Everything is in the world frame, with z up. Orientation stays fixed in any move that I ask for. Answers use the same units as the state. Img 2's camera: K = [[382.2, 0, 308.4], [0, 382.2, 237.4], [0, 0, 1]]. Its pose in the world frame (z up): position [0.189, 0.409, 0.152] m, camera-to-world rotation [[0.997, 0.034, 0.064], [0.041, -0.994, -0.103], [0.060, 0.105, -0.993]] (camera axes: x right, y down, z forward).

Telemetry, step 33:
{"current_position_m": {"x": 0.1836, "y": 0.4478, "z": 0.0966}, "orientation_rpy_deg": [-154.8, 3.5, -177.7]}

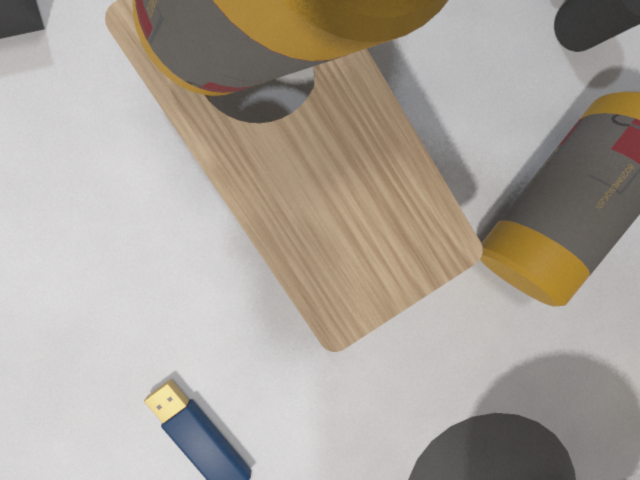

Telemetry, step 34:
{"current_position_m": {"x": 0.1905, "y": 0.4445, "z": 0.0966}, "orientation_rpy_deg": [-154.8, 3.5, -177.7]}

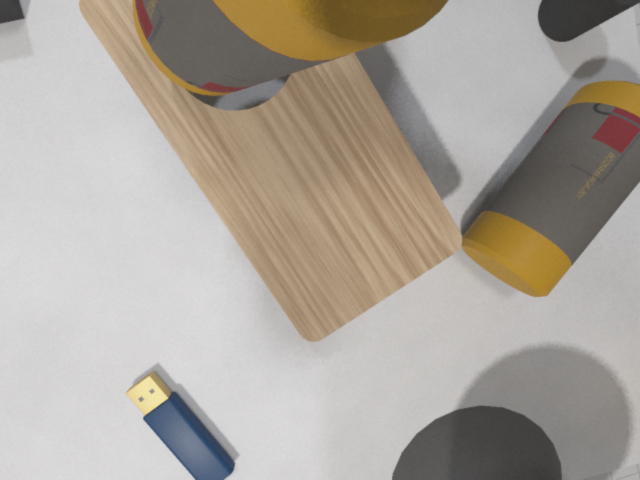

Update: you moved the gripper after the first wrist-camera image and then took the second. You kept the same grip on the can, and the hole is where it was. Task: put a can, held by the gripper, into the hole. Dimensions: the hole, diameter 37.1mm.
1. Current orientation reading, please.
[-154.8, 3.5, -177.7]
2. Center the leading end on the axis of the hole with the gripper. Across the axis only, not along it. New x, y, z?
{"x": 0.1959, "y": 0.4441, "z": 0.0966}
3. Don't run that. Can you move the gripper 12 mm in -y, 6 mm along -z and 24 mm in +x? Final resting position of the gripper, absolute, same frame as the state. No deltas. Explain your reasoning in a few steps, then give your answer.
Now at {"x": 0.1905, "y": 0.4445, "z": 0.0966}
Move by {"x": 0.0240, "y": -0.0120, "z": -0.0060}
x: 0.1905 + 0.0240 = 0.2145
y: 0.4445 - 0.0120 = 0.4325
z: 0.0966 - 0.0060 = 0.0906
Answer: {"x": 0.2145, "y": 0.4325, "z": 0.0906}
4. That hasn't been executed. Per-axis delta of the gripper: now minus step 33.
{"x": 0.0069, "y": -0.0033, "z": 0.0000}
